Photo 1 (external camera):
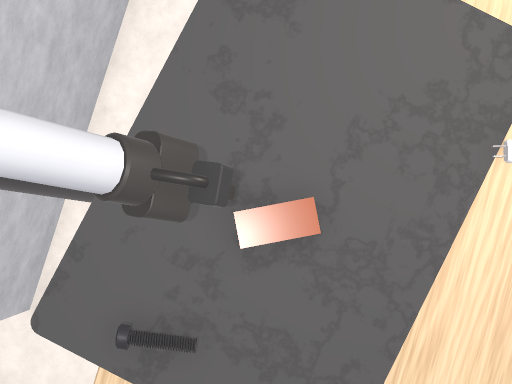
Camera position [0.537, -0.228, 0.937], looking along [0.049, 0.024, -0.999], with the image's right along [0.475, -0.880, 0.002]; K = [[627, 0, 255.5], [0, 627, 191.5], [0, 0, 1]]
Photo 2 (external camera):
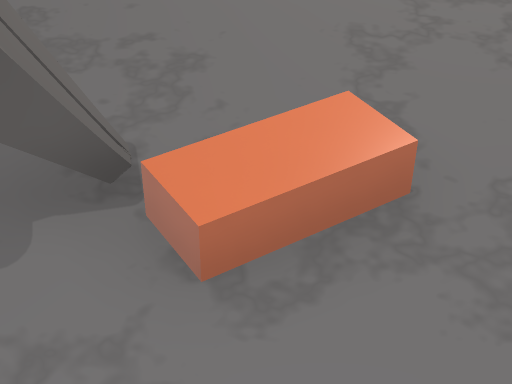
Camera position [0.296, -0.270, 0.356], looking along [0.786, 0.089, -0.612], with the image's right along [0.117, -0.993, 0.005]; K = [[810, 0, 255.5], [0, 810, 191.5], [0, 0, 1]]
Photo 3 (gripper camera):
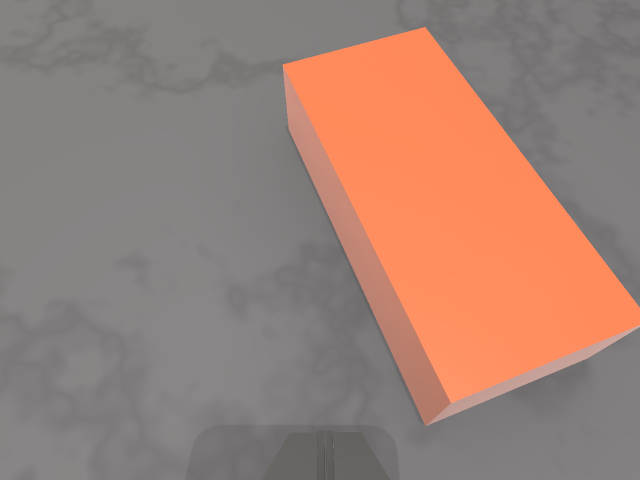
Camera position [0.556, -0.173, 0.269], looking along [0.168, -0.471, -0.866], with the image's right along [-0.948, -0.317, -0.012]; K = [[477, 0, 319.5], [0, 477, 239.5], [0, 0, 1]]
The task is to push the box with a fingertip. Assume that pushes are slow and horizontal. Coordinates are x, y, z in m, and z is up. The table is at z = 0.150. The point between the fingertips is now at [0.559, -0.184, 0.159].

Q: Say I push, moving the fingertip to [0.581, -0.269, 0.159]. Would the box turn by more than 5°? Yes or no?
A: Yes

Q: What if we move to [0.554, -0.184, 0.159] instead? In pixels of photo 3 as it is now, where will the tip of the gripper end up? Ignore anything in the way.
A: [351, 465]
